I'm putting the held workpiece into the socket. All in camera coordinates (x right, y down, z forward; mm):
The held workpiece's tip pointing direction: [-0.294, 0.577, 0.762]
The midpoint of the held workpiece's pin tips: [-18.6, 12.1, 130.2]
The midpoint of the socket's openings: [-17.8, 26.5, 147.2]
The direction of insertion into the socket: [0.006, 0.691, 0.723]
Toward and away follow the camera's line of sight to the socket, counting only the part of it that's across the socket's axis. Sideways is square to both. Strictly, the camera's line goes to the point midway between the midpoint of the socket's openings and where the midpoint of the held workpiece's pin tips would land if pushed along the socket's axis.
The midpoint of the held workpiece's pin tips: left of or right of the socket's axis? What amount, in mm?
Left, 1.0 mm

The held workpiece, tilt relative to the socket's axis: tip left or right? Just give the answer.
Left

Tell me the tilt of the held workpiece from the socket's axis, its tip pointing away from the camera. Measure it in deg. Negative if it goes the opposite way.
10

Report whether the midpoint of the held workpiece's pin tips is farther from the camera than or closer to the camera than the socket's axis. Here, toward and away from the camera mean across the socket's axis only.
Closer
